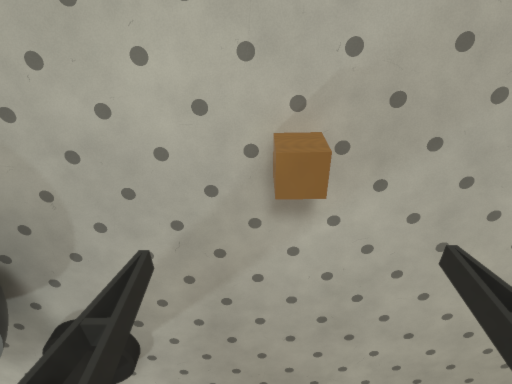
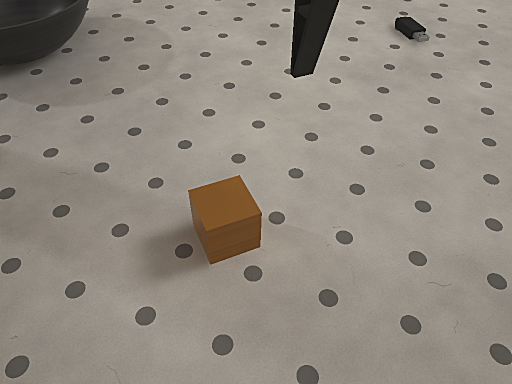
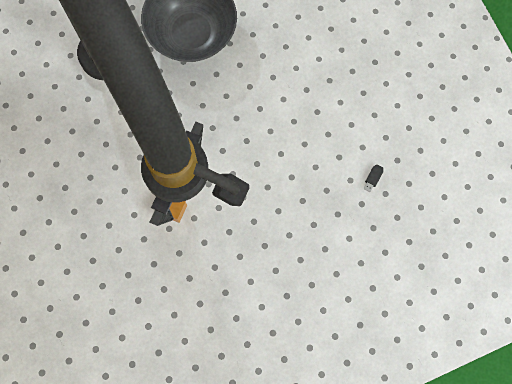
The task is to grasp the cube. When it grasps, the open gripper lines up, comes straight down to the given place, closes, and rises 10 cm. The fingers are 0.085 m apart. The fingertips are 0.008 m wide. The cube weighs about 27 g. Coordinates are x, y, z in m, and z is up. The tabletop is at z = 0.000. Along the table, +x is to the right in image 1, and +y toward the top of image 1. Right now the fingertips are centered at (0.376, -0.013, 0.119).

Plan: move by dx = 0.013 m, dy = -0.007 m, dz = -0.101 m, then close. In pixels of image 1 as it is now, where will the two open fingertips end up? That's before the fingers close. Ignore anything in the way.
(227, 145) and (370, 142)

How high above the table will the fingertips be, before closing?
0.018 m

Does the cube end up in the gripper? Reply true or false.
true
